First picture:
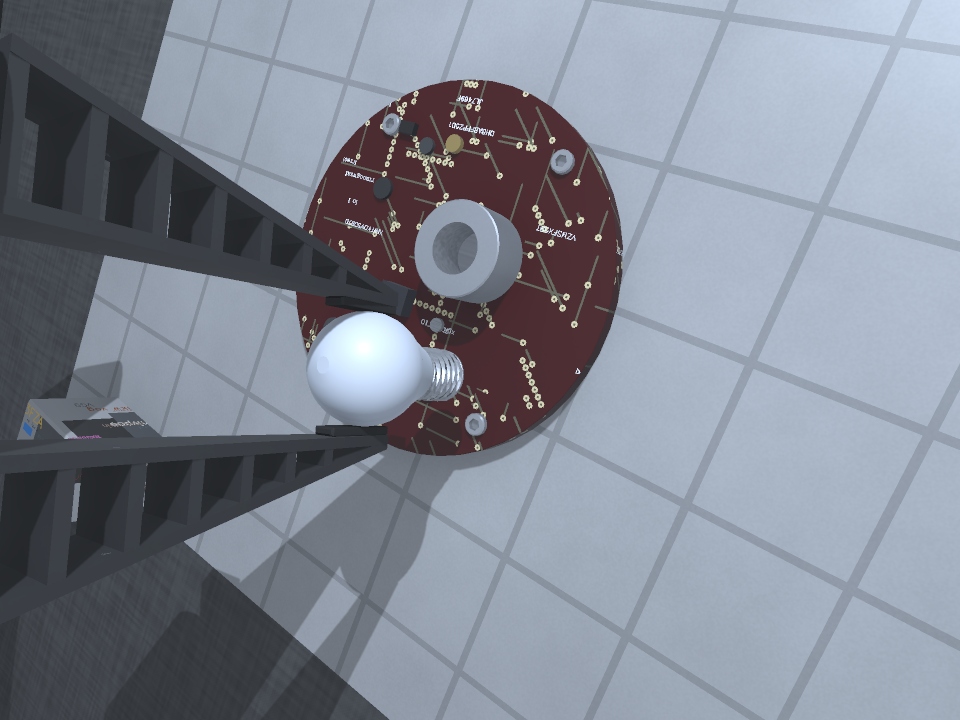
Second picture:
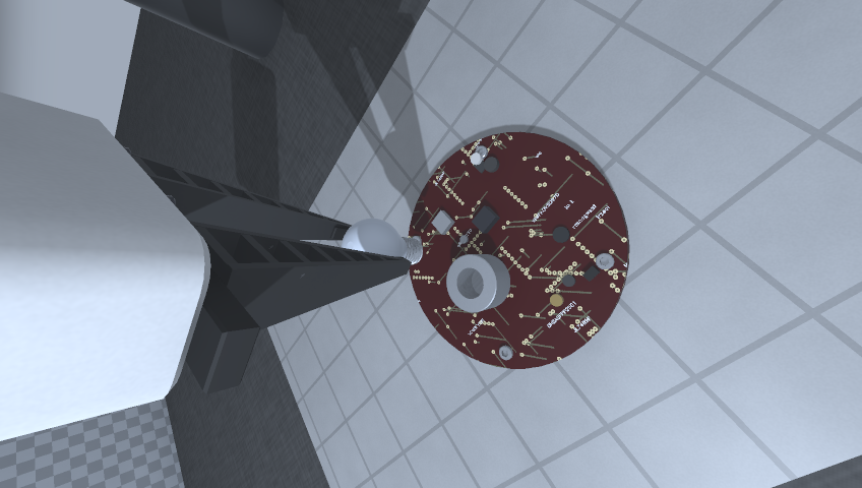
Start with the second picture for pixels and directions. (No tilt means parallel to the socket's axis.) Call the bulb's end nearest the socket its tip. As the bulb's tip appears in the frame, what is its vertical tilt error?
Tip tilted down
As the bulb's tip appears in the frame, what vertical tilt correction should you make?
Tip tilted up
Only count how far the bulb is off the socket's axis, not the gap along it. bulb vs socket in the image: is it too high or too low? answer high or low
high
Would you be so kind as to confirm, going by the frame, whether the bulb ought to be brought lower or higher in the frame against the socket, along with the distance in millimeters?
Lower, 17.3 mm
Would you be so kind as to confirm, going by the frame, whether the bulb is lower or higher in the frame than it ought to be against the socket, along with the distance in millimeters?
Higher, 17.3 mm
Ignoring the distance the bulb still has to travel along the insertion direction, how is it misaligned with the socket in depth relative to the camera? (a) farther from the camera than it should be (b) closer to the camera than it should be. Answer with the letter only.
a
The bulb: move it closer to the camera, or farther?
Closer
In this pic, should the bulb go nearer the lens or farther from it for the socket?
Nearer
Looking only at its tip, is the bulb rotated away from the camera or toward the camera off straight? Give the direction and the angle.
Away from the camera, 4°
